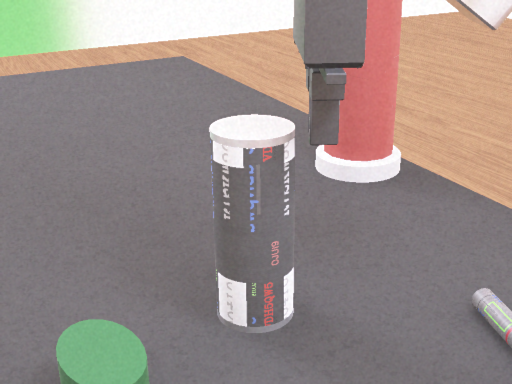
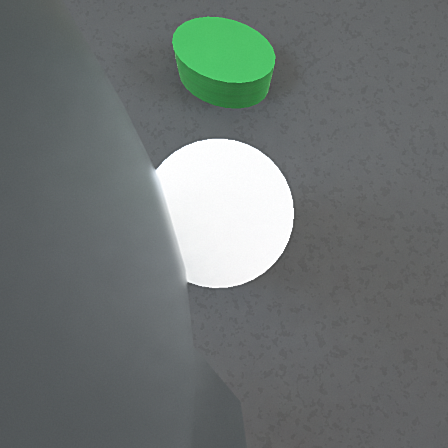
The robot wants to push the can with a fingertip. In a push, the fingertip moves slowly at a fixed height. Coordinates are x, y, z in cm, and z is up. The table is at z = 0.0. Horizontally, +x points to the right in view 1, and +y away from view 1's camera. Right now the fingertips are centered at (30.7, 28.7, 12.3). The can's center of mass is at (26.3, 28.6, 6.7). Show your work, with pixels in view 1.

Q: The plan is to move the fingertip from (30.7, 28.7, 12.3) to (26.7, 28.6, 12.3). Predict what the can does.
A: Center of mass: (253, 224)
Path: (323, 142) to (259, 143)
The push is 12.3 cm up, and the edge of the base is 2.6 cm past the center of mass.
Tipping takes table friction over about 0.2, and most tables have more.
Answer: It starts to tip over.
